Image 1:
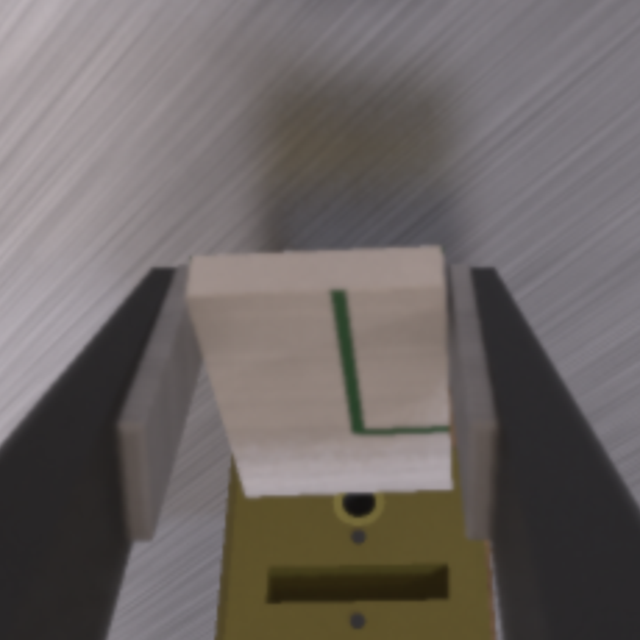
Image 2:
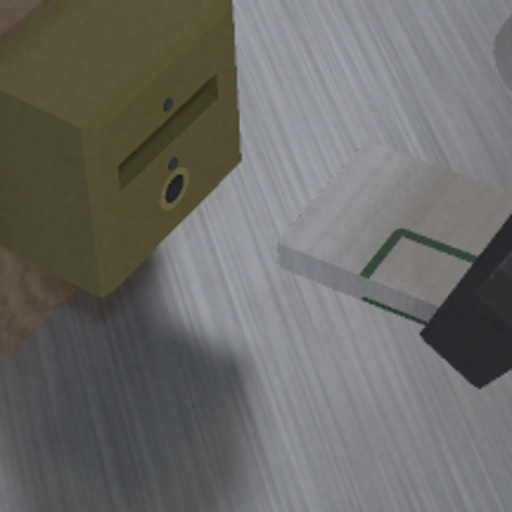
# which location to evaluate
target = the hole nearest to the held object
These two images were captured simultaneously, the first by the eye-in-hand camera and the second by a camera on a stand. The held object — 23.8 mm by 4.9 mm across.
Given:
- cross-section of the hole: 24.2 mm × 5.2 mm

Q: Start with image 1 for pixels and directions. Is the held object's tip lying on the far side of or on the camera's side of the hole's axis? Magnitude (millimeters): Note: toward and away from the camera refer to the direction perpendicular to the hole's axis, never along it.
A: 0.0 mm
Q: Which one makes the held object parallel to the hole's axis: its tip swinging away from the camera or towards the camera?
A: Towards
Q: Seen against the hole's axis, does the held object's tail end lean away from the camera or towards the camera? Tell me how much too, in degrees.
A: 3.4 degrees towards
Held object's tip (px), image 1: (349, 474)
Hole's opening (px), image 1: (358, 583)
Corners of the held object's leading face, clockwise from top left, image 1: (248, 459), (450, 452), (451, 489), (246, 497)
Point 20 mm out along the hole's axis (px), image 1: (351, 506)
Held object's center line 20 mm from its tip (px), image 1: (334, 384)
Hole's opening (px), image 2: (169, 131)
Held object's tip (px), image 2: (322, 201)
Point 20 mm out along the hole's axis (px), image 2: (280, 182)
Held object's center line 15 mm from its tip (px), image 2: (414, 236)
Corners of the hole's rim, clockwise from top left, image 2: (117, 166), (216, 72), (218, 98), (120, 192)
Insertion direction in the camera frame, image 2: [-0.83, -0.34, 0.45]
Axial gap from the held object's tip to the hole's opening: 27.2 mm
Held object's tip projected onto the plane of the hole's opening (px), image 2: (169, 131)
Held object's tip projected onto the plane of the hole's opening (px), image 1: (358, 583)
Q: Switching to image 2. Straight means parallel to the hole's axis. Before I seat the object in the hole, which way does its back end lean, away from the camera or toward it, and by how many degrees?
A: Toward the camera, by 1.5 degrees.
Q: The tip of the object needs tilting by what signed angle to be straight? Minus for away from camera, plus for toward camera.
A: +1.5°
